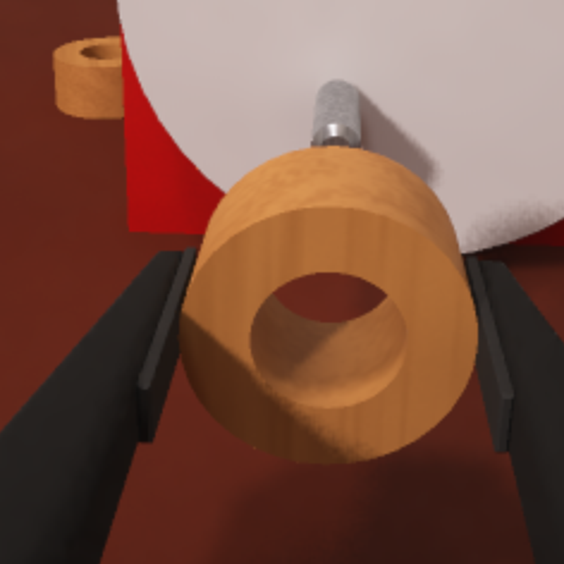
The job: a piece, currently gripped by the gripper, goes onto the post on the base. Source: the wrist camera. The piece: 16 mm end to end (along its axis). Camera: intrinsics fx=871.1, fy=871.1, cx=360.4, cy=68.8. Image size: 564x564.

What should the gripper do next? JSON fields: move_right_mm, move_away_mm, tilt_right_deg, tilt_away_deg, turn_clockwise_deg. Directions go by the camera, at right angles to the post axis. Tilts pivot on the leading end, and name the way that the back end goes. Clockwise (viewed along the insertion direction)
{"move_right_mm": 0.1, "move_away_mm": 0.9, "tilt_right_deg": 0, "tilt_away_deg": 0, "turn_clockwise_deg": 0}
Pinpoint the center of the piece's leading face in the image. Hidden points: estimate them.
(331,264)
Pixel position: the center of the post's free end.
(335,151)
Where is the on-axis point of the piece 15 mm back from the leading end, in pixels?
(329,334)
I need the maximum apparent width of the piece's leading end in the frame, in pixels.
256 px
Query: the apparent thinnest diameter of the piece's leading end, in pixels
226 px
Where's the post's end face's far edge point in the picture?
(335,165)
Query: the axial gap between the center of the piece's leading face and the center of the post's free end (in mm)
39 mm
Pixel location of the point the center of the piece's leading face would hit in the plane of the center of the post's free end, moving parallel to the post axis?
(335,145)
